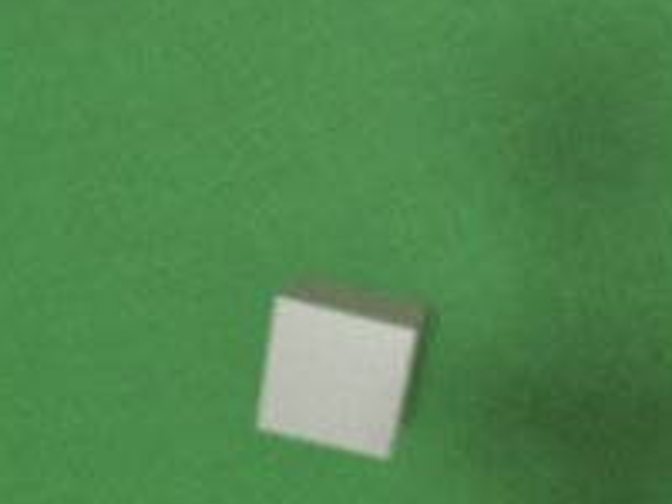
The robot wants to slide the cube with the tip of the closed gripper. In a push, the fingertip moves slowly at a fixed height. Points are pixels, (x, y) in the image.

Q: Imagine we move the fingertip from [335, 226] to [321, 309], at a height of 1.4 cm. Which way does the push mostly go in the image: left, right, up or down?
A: down

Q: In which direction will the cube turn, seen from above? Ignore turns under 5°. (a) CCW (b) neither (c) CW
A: a
